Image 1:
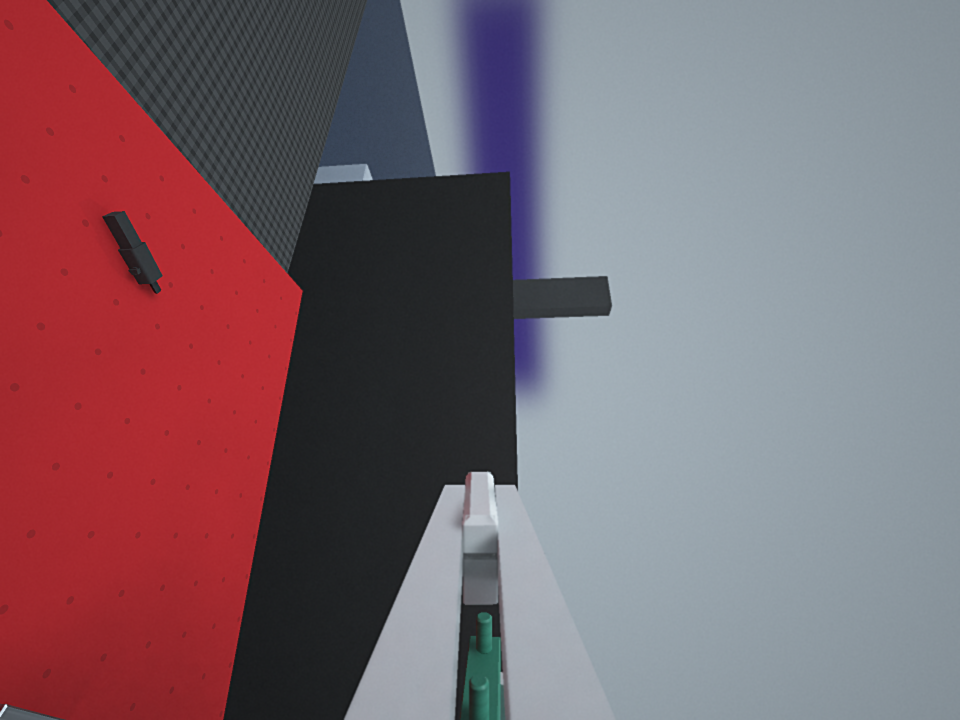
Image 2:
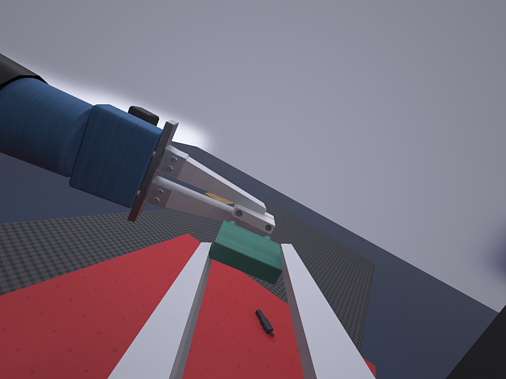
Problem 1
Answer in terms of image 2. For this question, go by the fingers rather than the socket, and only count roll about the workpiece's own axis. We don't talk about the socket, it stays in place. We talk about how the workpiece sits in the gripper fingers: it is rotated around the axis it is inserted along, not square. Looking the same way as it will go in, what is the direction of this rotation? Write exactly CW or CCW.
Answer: CW
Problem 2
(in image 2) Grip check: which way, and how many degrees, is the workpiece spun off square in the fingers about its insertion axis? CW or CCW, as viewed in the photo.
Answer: CW 22°
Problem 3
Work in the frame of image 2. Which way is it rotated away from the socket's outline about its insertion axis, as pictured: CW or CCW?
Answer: CCW
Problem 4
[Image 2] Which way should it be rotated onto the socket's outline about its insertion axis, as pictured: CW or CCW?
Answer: CW
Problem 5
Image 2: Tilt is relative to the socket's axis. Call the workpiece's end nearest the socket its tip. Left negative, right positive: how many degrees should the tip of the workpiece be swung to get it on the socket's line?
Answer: -2°
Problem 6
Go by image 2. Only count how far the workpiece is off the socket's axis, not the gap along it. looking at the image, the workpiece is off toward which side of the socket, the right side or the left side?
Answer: the left side
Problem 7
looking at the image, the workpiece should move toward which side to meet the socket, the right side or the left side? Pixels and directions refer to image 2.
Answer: the right side
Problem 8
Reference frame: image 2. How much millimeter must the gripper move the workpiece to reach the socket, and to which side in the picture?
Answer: 3 mm to the right
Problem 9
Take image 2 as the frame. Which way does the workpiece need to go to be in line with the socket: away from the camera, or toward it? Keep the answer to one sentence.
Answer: It needs to go away from the camera.
